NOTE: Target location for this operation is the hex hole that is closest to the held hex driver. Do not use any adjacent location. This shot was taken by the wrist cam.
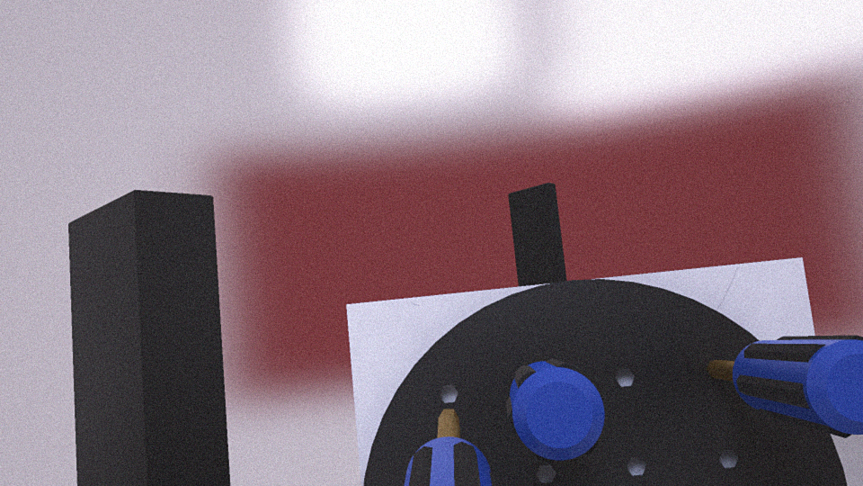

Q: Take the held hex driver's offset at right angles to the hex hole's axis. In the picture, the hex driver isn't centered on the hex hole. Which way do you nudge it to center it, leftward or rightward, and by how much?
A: Leftward, 2.6 mm

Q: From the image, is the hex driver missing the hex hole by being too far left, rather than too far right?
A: No

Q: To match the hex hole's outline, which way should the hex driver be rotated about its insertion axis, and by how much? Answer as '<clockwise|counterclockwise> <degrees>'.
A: counterclockwise 6

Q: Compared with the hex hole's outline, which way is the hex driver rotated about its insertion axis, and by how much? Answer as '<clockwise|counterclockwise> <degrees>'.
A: clockwise 6

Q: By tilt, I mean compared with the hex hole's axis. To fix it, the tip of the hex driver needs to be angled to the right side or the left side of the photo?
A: It needs to be angled to the right side.

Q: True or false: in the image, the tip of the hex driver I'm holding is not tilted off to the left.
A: False

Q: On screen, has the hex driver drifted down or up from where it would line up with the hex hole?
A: Down

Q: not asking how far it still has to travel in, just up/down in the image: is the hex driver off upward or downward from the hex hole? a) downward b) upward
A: a

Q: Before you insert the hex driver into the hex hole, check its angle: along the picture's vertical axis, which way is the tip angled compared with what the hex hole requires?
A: Up
